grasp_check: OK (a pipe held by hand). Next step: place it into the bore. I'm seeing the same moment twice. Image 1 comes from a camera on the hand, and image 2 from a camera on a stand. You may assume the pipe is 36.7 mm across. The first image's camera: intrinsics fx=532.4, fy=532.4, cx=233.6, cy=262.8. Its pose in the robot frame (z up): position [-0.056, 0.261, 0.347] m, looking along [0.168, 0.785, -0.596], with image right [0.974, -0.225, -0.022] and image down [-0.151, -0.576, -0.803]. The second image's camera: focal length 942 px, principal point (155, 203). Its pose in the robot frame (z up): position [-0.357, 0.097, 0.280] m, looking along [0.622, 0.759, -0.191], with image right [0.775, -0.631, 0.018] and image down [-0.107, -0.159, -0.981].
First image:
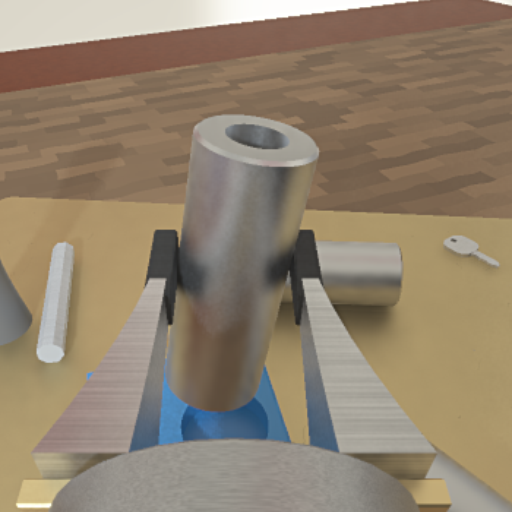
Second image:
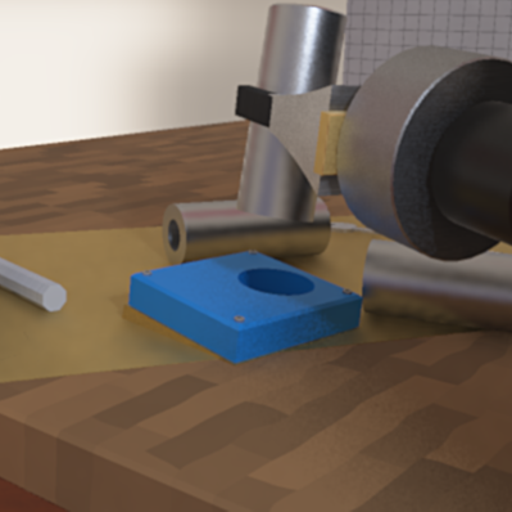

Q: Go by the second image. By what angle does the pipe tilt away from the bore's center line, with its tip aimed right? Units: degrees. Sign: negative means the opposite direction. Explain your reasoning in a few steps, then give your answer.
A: Tip at (274, 215)
50 mm back along its center line: (291, 110)
If it were straight, that would be at (286, 110)
The difference has a component of 4.9 px right
At about 2.17 px/mm, that's 4.9 / 2.17 = 2.3 mm
Its rear end leans asin(2.3 / 50) = 3° that way, so its tip points left
Answer: -3
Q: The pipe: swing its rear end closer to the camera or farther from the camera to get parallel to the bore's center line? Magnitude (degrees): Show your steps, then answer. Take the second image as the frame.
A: If it were straight, the pipe would be seen about 75° from end-on
It's seen about 87° from end-on
Its rear end leans 87 - 75 = 12° farther from the camera, so its tip points closer to the camera
Answer: Closer, 12°
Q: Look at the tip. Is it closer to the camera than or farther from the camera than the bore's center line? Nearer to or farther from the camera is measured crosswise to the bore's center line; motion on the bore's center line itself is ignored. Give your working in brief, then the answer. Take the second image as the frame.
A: The second image: tip at (274, 215), bore at (276, 281)
The first image: tip at (212, 374), bore at (224, 424)
Let g be the gap along the axis, d the offset away from the second image's camera, and s the offset to the right in the second image
s ≈ -4.5 mm
In the second image it looks 30.8 mm out along the axis: 0.94 g + 0.33 d = 30.8
In the first image it looks -4.3 mm across the axis (right is positive): 0.6 d + 0.8 s = -4.3
Solving: g = 33.2 mm, d = -1.2 mm
Answer: Closer
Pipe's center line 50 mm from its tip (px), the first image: (232, 268)
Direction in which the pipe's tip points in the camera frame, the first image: [-0.15, 0.82, 0.55]
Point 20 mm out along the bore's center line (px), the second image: (280, 241)
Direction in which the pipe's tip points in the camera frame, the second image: [-0.15, 0.99, 0.07]
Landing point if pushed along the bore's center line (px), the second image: (266, 280)
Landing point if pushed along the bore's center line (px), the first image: (214, 420)
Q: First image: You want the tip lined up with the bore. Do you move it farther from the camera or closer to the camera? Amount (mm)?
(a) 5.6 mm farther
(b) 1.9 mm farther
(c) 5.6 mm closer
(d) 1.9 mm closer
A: d
